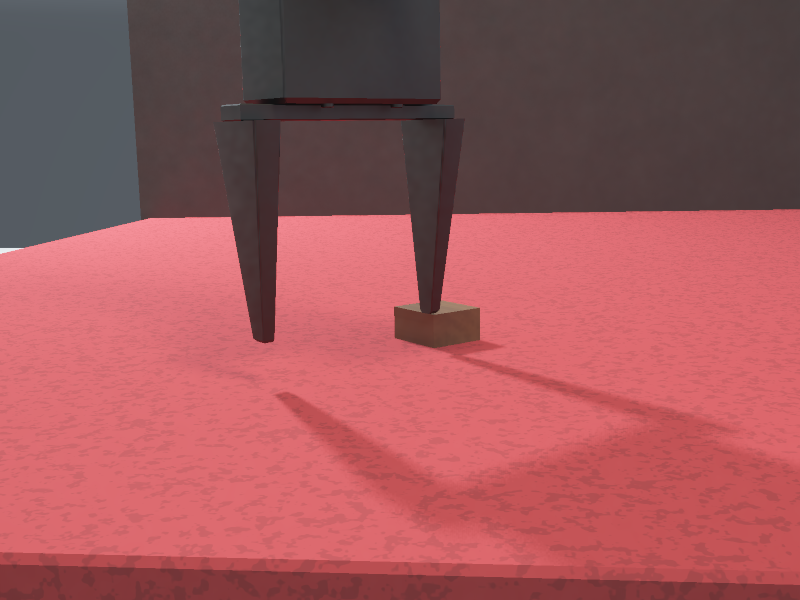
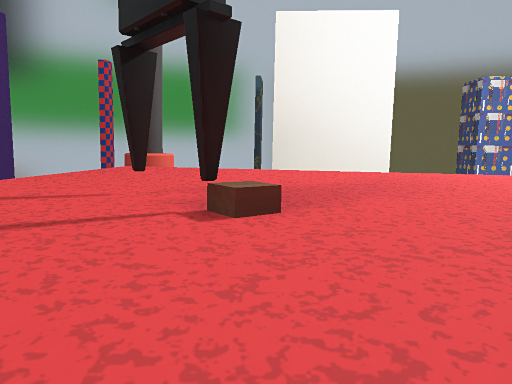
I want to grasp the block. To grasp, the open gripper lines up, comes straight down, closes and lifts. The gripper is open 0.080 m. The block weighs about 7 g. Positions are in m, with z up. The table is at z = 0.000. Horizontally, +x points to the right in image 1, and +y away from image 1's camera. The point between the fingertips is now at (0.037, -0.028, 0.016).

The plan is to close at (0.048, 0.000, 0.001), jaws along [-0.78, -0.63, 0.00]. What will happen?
A finger hits the block on the way in.
